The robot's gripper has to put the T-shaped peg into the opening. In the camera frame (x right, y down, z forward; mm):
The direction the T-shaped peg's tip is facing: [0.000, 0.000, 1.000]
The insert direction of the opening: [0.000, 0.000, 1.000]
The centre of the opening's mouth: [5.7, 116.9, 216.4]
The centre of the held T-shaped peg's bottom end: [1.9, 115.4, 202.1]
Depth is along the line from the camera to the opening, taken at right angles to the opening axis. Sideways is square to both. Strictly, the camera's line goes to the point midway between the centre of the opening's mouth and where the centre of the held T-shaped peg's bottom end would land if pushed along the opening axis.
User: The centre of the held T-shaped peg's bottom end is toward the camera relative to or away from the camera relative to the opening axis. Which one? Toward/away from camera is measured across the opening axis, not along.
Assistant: Toward
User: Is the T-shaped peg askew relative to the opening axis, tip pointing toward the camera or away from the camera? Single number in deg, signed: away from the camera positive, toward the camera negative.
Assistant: 0
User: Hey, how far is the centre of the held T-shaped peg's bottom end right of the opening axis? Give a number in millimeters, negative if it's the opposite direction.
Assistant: -4
